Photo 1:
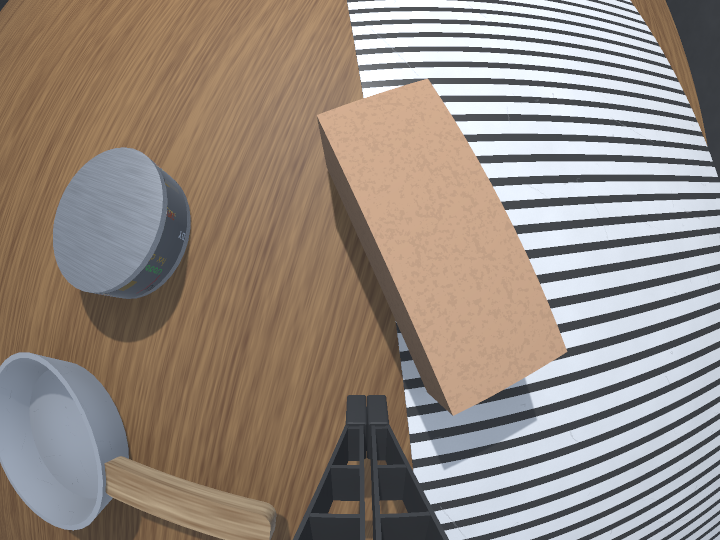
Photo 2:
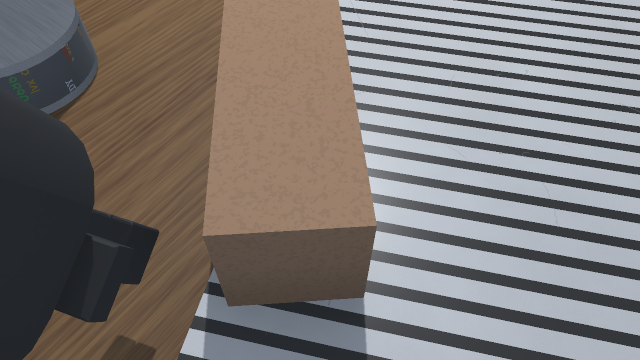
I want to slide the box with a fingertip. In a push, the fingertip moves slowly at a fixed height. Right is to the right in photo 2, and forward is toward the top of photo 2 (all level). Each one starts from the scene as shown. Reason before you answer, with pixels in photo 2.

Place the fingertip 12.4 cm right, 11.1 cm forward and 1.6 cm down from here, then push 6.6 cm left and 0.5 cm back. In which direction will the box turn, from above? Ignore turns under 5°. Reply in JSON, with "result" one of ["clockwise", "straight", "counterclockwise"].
Center of mass: (288, 133)
Path: (419, 84) to (297, 89)
Looking along the push, its line passes 4.3 cm right of the center of mass.
Pushing on the right turns it counterclockwise.
Answer: {"result": "counterclockwise"}

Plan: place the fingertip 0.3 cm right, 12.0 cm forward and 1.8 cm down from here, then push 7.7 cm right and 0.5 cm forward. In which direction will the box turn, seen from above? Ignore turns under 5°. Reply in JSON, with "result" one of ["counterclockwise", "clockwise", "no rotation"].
Center of mass: (288, 133)
Path: (198, 76) to (337, 70)
Looking along the push, its line passes 6.0 cm left of the center of mass.
Pushing on the left turns it clockwise.
Answer: {"result": "clockwise"}

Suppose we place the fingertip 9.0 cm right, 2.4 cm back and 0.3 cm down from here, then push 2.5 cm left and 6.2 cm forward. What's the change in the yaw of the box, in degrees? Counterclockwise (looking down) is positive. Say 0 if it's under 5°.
Center of mass: (288, 133)
Path: (377, 315) to (308, 174)
The line of the push goes through the center of mass.
That leaves almost no lever to turn it.
Answer: 0

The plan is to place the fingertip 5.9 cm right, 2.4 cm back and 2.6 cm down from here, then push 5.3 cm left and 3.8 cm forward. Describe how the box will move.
Center of mass: (288, 133)
Path: (290, 340) to (171, 252)
Looking along the push, its line passes 6.9 cm left of the center of mass.
Pushing on the left turns it clockwise.
Answer: It slides, and turns clockwise by about 30° (seen from above).

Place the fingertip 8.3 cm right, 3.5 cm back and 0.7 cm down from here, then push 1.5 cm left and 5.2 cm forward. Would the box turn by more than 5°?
Center of mass: (288, 133)
Path: (359, 353) to (315, 223)
Looking along the push, its line passes 0.1 cm left of the center of mass.
That leaves almost no lever to turn it.
Answer: No
